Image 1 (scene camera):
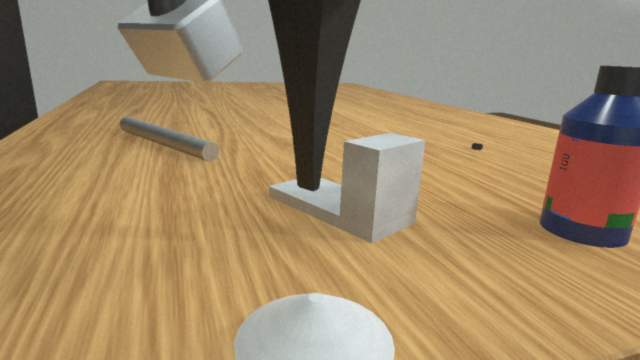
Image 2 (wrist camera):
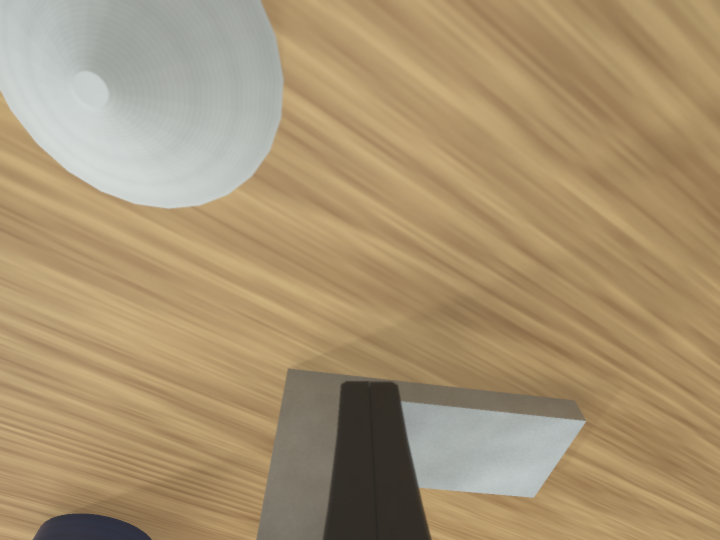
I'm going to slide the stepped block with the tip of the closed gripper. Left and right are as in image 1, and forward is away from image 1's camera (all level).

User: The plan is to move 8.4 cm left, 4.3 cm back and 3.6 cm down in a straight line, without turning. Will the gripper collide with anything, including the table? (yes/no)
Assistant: no
